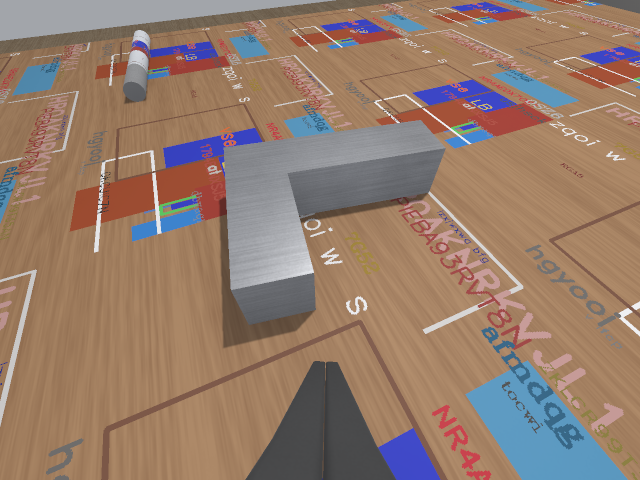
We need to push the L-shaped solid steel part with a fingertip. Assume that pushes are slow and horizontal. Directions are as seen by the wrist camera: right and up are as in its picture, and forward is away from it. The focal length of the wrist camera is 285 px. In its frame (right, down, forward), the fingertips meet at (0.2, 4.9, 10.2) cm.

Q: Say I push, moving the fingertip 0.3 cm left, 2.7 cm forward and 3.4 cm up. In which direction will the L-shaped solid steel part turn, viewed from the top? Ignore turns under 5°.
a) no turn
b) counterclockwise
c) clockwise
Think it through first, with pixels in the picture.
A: The push goes from (325, 376) to (317, 272).
In the picture, it goes mostly up.
The center of mass is at (314, 192). Projected to the push's height, it's at (315, 204).
The push's line passes through the center of mass.
Pushing up, through the center of mass, slides it with almost no turn.
Answer: a

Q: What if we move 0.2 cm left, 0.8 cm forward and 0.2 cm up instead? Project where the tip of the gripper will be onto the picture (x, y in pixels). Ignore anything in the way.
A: (318, 359)

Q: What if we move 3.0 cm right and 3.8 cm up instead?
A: (408, 268)
